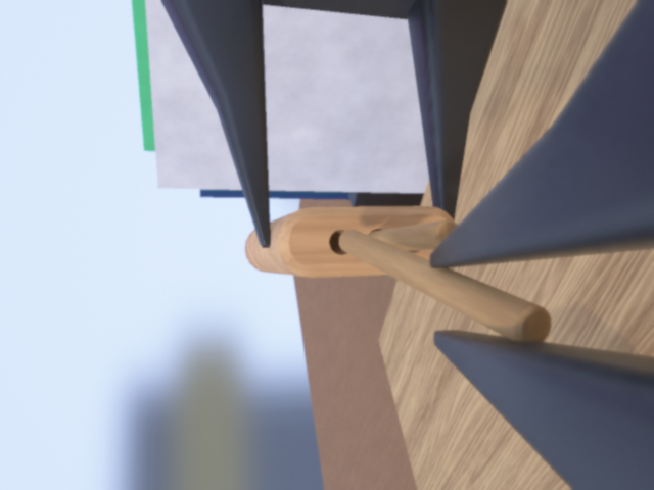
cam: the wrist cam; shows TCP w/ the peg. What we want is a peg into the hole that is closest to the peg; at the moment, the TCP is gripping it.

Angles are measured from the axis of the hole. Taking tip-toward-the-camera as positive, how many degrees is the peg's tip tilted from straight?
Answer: 3 degrees
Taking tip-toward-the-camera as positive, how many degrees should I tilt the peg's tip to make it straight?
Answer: -3 degrees
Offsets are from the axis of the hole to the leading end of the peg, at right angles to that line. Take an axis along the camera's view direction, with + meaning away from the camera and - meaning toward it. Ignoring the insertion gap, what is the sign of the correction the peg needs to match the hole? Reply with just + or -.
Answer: +
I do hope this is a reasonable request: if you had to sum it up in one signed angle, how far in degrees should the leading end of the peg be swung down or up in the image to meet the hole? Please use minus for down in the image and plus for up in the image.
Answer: -12°
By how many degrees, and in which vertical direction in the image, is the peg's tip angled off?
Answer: 12° up
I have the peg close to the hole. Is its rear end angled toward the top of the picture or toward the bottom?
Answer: Bottom
